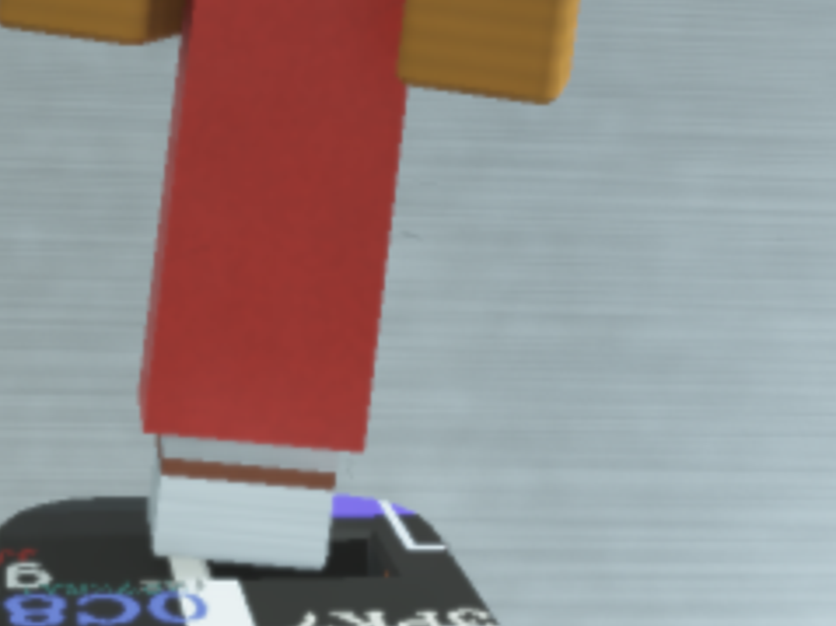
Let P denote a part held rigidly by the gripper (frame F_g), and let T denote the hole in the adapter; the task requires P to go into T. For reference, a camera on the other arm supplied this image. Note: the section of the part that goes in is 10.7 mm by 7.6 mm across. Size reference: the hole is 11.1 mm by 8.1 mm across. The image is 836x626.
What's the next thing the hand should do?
Swing the part's tail end 5° left, pivoting on its tip. Turn it 3° counterclockwise, as seen from its tail end. Shift the part 3.8 mm right. Then push it straight in.

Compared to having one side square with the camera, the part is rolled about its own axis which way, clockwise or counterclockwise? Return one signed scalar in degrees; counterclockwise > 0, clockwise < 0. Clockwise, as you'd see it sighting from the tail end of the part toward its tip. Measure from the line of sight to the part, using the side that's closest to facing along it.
7
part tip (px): (233,543)
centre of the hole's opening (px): (293,553)
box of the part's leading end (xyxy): [151, 518, 319, 569]
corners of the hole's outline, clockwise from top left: (199,534), (368,531), (392,574), (213,577)
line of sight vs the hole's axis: 71°
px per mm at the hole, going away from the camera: 5.3

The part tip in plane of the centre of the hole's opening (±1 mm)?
yes
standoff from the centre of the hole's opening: 0.6 mm
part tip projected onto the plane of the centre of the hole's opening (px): (233,553)
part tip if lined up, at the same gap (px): (293,544)
